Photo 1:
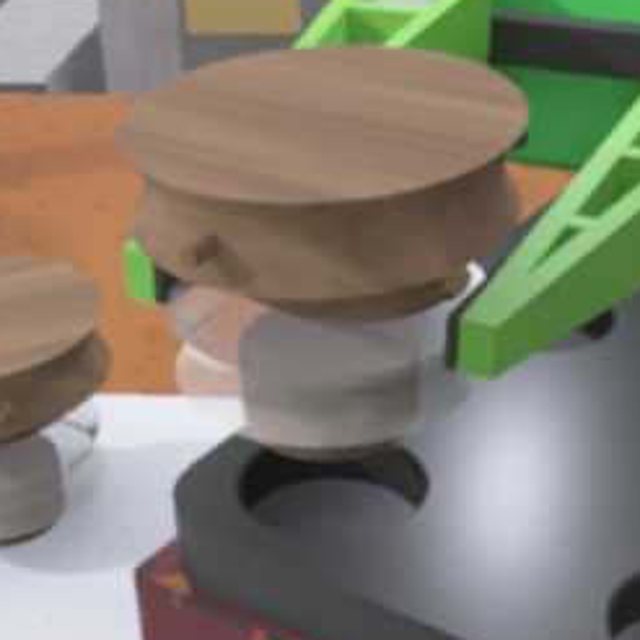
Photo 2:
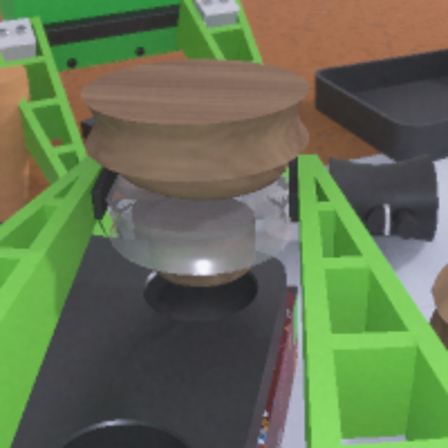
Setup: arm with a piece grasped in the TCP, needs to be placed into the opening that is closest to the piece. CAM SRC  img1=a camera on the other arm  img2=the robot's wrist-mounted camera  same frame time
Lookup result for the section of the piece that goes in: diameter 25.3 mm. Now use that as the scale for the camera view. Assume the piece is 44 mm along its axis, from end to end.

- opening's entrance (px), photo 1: (331, 481)
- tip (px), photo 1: (330, 412)
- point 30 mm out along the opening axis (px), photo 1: (329, 295)
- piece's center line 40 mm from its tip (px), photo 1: (321, 145)
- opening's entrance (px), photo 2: (200, 287)
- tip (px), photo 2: (203, 260)
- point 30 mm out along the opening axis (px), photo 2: (193, 182)
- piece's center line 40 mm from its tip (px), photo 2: (195, 103)
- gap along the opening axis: 10 mm
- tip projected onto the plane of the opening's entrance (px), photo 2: (205, 293)
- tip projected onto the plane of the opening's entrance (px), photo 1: (331, 469)

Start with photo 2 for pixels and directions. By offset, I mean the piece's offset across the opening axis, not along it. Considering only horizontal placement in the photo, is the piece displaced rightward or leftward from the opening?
It's displaced rightward.

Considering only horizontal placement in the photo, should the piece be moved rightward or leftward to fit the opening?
It should be moved leftward.

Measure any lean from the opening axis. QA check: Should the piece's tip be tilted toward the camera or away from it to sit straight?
The tip should be tilted 2.5° away from the camera.

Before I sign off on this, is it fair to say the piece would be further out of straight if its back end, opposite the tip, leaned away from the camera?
Yes

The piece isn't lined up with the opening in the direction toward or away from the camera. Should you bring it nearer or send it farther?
Farther

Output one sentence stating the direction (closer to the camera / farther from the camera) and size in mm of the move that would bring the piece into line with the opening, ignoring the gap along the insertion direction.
Move it 3 mm farther from the camera.

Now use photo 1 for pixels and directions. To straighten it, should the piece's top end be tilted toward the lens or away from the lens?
Away from the lens, 2.2 degrees.

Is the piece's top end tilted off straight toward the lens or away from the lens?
Toward the lens, 2.2 degrees.

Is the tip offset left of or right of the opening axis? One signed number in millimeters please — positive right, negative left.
0
